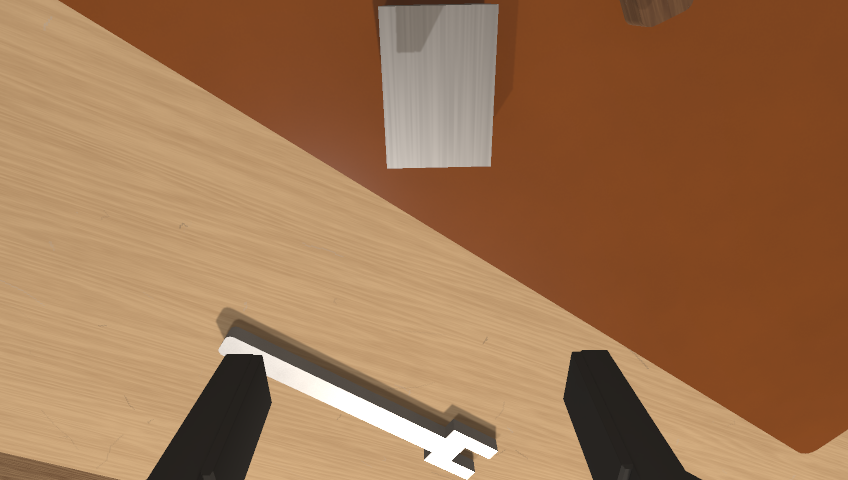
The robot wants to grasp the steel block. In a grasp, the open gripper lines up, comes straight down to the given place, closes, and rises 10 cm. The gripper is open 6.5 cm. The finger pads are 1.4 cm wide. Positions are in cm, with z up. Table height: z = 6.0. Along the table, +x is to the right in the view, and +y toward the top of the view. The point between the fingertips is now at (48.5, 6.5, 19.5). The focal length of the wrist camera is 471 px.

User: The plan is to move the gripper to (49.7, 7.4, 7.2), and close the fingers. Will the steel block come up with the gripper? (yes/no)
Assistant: no
